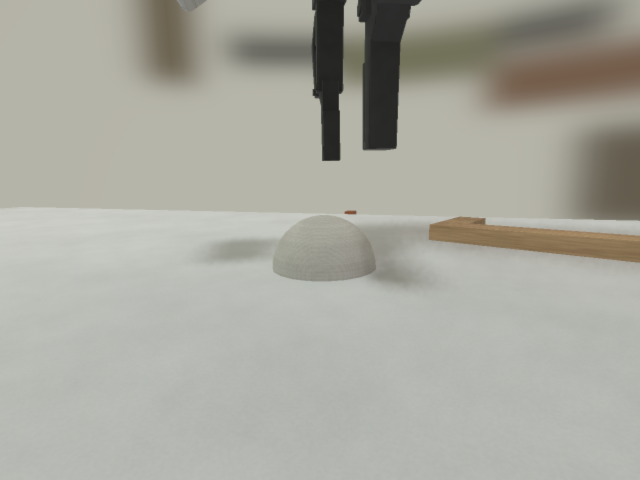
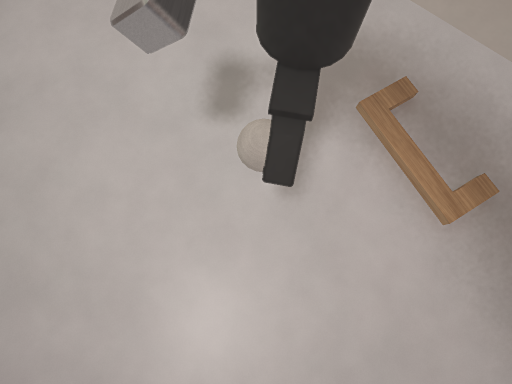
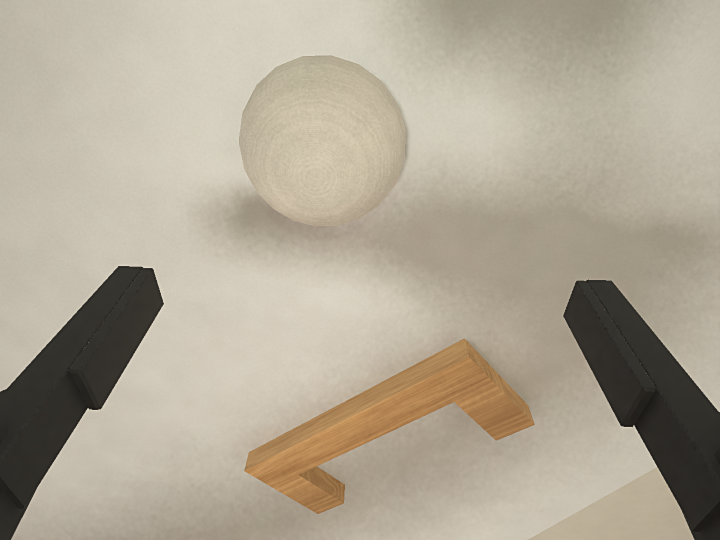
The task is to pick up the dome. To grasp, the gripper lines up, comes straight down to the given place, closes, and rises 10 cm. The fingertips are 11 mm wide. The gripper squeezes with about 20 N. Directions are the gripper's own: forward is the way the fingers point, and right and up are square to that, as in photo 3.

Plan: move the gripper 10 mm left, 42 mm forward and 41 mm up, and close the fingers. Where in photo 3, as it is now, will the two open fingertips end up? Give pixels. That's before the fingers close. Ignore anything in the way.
[144, 62] and [516, 71]

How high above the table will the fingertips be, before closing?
13 mm

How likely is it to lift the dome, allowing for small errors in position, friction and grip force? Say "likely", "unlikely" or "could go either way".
unlikely

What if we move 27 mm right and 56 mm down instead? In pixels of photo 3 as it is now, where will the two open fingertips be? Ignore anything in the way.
[288, 430] and [602, 441]
